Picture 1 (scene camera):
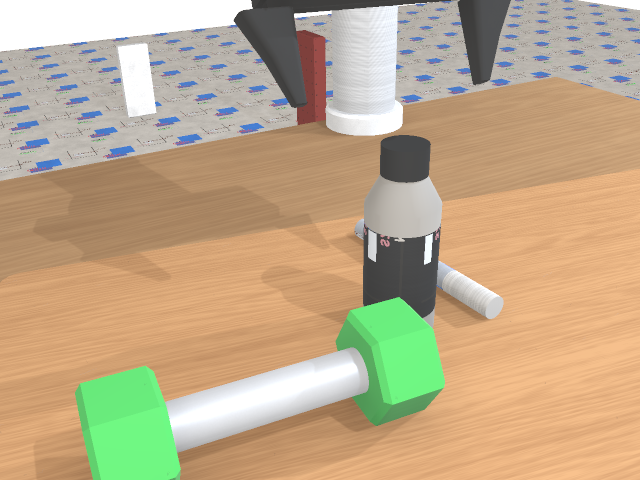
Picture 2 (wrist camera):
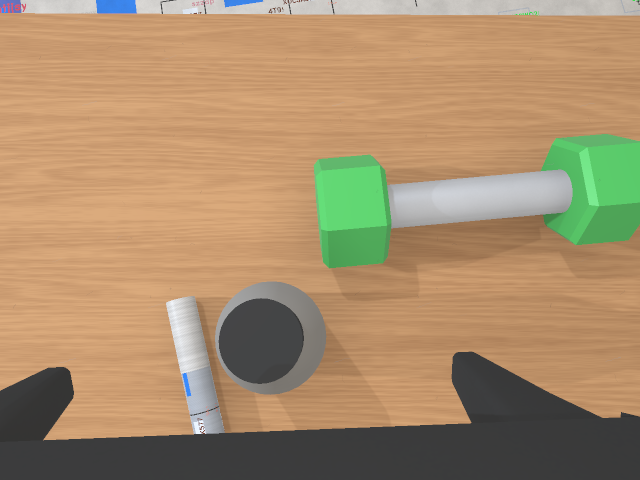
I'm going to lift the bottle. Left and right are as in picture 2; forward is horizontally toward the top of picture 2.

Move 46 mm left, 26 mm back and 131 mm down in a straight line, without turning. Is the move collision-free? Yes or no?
Yes
